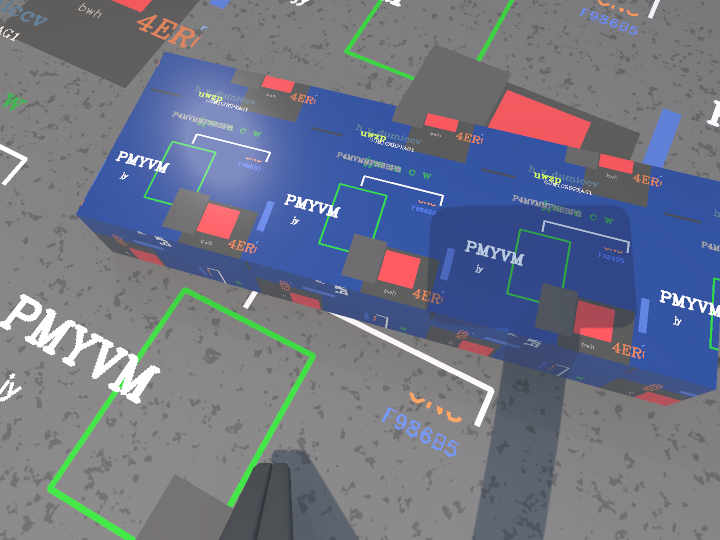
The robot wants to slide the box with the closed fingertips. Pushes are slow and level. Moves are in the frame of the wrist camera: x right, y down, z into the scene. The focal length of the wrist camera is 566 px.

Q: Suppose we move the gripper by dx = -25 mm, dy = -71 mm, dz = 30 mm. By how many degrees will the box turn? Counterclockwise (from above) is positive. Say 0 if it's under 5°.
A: -13

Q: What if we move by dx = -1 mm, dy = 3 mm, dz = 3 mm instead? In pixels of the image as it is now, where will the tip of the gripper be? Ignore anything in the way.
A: [271, 476]

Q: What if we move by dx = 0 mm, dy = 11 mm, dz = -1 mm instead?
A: [272, 516]
